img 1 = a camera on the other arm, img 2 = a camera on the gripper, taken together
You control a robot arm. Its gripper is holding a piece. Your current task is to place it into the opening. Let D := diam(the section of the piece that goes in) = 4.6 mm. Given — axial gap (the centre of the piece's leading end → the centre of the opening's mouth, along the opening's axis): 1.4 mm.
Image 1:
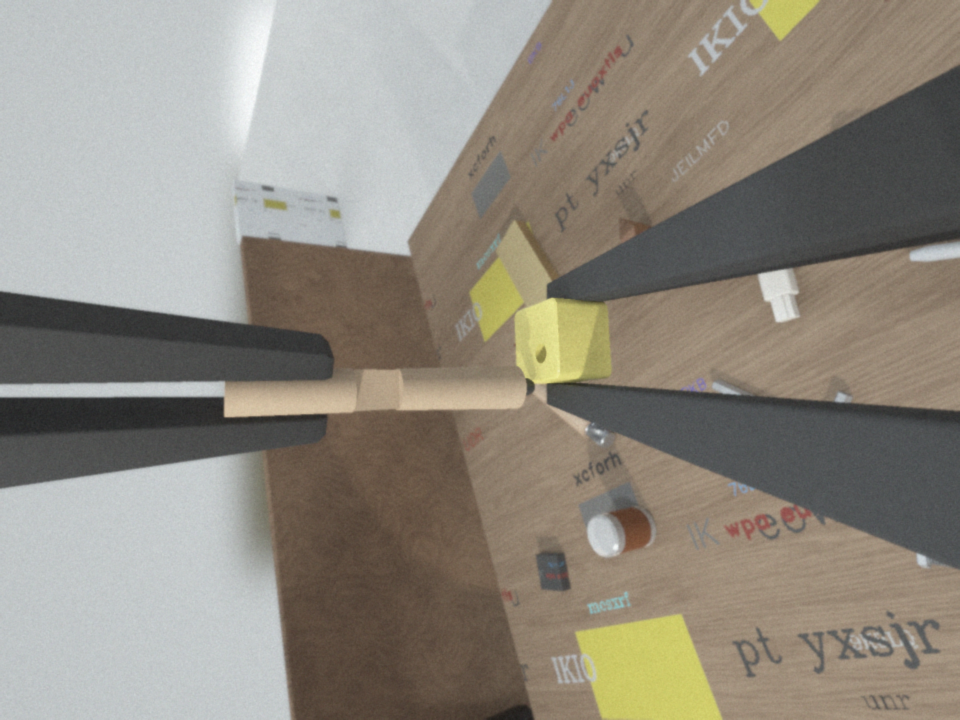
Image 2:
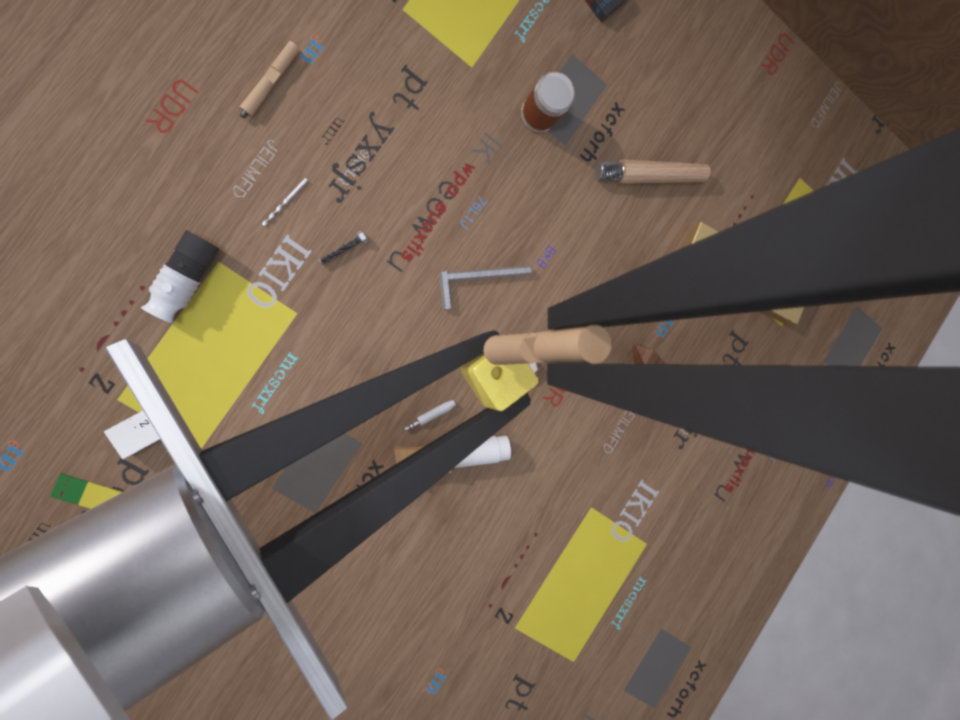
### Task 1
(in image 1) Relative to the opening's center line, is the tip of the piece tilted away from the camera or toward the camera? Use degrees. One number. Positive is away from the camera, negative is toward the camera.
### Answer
0.2
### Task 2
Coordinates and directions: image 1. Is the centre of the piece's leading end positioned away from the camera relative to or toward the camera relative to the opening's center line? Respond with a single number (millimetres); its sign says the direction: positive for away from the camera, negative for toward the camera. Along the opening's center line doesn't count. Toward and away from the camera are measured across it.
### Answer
2.0
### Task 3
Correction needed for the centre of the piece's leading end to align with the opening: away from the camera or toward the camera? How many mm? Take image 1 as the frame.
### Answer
toward, 2.0 mm
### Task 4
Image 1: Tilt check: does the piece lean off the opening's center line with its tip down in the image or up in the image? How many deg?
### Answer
up, 0.4 deg
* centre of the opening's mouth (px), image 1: (540, 353)
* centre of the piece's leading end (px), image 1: (531, 386)
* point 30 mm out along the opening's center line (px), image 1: (429, 351)
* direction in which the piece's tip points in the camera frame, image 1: [0.90, 0.00, 0.44]
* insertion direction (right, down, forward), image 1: [0.90, 0.01, 0.44]
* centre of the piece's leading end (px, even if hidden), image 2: (493, 350)
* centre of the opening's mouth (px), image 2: (497, 373)
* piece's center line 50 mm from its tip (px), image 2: (555, 346)
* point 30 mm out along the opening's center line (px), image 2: (531, 375)
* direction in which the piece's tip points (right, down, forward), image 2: [-0.33, 0.01, 0.94]
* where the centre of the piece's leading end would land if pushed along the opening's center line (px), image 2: (491, 350)
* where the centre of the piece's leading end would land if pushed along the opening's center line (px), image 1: (536, 386)
